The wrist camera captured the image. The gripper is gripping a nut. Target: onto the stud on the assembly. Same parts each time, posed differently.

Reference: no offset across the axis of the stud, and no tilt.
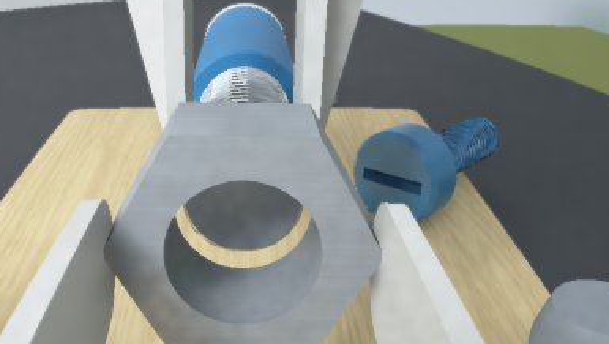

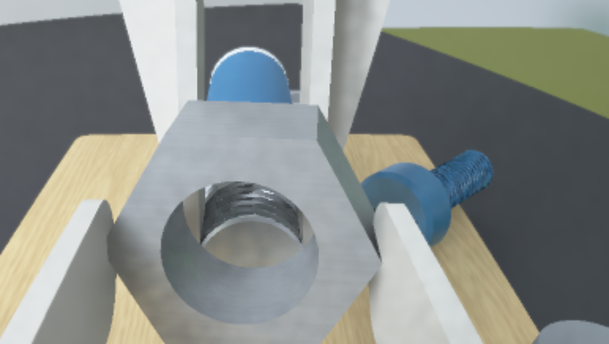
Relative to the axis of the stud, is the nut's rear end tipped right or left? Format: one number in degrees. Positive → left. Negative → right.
+5.7

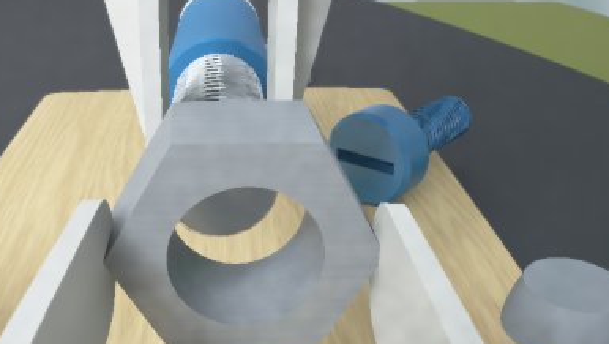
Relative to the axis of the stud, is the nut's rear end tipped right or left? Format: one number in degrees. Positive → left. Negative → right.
-2.3

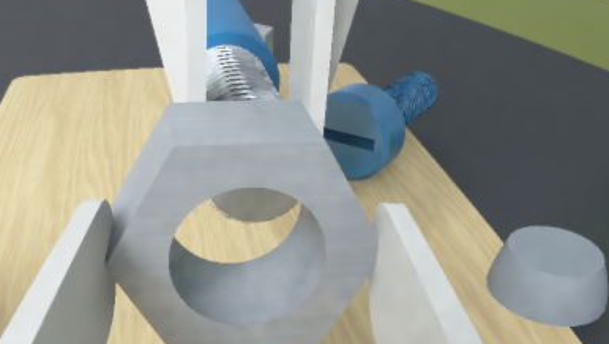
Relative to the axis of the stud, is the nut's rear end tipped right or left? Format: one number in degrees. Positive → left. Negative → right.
-0.1

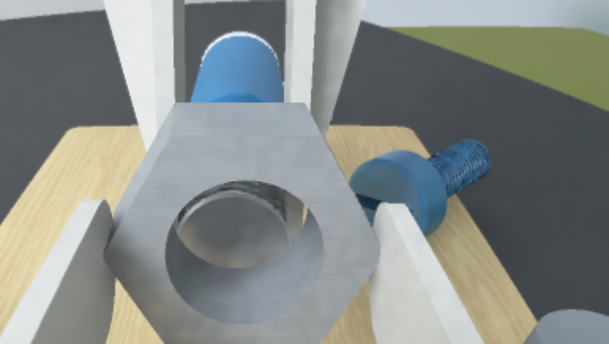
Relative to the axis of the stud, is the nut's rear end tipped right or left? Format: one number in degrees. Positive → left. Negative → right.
-3.1

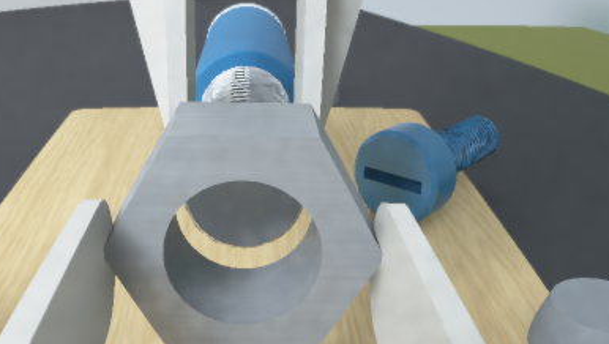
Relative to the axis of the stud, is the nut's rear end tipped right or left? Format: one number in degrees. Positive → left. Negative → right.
+0.4
